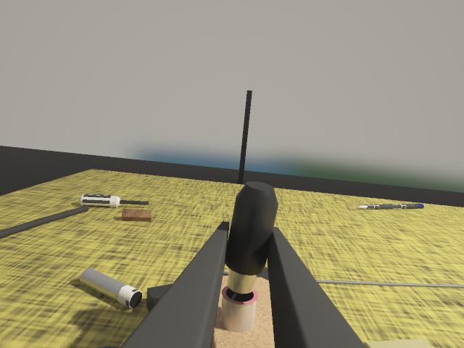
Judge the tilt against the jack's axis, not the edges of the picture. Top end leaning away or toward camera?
toward

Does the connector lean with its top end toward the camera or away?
toward

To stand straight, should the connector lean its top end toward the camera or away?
away

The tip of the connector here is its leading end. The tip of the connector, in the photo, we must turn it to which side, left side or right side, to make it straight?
right
